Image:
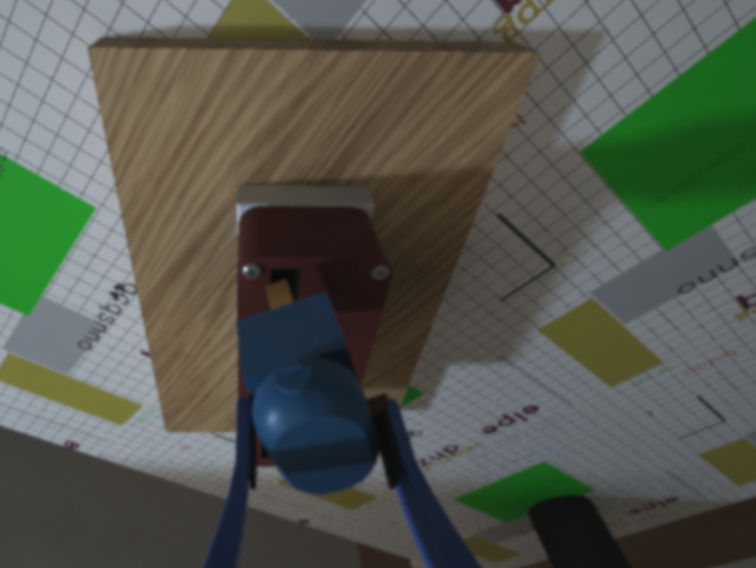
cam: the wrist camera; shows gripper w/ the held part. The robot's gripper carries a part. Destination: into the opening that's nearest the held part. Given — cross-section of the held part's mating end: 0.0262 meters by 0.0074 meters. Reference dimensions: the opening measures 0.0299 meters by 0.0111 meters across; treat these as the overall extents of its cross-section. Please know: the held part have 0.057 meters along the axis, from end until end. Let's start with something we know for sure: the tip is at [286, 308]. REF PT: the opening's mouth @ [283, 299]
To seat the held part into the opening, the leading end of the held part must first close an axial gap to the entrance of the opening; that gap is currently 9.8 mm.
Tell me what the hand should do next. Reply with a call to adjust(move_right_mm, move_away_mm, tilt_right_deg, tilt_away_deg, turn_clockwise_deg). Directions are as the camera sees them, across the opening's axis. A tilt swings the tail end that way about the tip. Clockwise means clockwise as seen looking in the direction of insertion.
adjust(-0.7, 4.7, -6, 3, 20)
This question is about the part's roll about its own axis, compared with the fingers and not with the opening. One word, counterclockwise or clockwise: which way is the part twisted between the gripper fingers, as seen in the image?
counterclockwise
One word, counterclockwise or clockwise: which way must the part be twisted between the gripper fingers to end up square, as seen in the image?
clockwise
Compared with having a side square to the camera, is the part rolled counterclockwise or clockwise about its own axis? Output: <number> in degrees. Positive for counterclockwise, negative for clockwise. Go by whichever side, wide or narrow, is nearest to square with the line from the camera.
6
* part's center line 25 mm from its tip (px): [299, 360]
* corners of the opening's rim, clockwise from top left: [270, 268], [301, 268], [295, 326], [267, 326]
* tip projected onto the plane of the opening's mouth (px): [284, 289]
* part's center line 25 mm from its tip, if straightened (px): [292, 364]
